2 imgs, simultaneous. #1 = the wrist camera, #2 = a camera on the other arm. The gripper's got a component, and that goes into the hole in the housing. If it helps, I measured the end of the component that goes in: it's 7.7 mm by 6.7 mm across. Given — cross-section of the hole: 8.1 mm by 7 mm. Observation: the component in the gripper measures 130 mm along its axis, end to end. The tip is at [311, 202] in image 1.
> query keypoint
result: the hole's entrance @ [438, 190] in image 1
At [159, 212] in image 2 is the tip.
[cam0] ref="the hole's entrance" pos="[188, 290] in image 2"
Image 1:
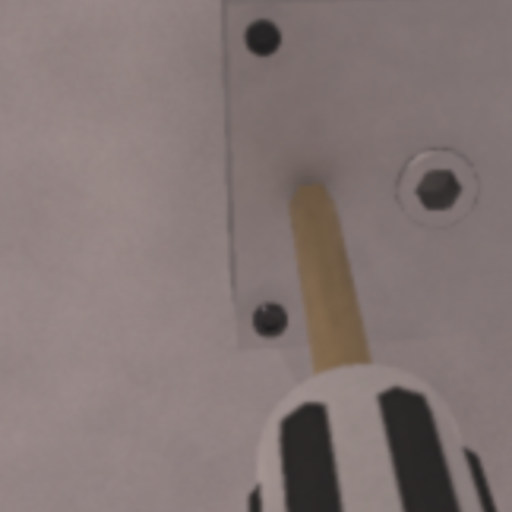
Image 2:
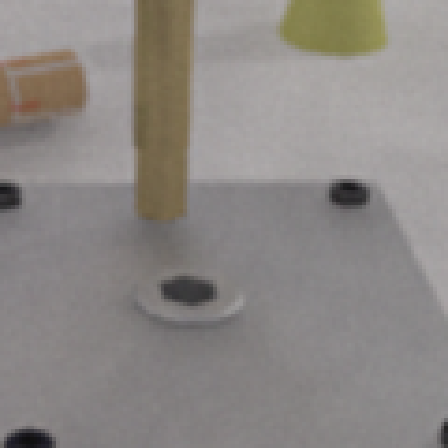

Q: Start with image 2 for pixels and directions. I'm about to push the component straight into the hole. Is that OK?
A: Not yet. Shift the component 4.3 mm right and 20.7 mm toward the camera. Then slide it straight in.
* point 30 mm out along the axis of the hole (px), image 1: [472, 257]
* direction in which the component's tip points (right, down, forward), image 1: [-0.12, -0.28, 0.95]
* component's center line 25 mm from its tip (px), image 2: [164, 29]
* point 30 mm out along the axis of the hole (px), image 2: [203, 58]
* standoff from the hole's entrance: 0.3 mm
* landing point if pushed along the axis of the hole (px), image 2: [159, 213]
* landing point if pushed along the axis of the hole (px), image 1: [311, 202]
